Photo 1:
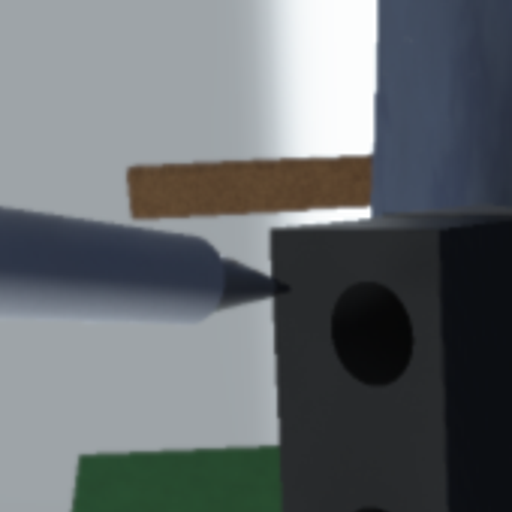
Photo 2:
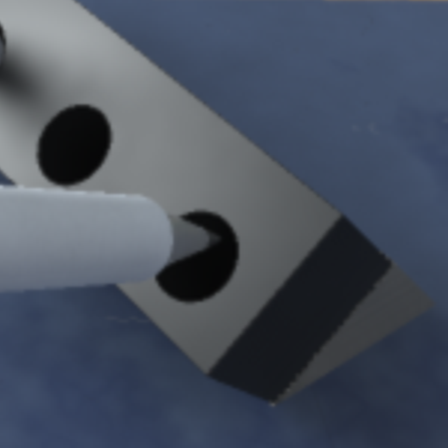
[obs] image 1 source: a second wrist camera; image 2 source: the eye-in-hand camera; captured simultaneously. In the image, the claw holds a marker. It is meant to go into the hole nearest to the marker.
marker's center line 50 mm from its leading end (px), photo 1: (94, 271)
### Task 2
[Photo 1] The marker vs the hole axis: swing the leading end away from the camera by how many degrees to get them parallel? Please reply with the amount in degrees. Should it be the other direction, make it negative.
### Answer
-15
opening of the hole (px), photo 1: (370, 333)
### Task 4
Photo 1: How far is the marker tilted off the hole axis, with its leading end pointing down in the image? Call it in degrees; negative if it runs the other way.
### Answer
7
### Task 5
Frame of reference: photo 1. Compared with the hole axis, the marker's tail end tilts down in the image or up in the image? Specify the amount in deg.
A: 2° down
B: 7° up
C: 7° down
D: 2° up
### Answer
B
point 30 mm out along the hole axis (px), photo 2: (119, 208)
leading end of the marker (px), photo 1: (287, 289)
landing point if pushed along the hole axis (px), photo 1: (341, 280)
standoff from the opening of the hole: 14.0 mm
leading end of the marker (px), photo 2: (216, 238)
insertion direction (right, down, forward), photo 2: [0.41, 0.28, 0.87]
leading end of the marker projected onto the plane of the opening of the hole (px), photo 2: (246, 259)
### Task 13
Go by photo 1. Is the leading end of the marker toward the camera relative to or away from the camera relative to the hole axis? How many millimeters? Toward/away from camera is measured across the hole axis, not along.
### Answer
away, 4.2 mm
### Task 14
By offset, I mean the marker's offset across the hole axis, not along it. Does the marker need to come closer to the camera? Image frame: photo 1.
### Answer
Yes.
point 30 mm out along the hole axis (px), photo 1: (247, 360)
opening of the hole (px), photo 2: (194, 256)
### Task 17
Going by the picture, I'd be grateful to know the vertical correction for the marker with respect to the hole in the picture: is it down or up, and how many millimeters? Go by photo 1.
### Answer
Down, 10.1 mm
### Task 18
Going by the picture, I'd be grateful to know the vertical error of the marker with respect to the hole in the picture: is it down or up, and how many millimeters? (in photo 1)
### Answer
Up, 10.1 mm
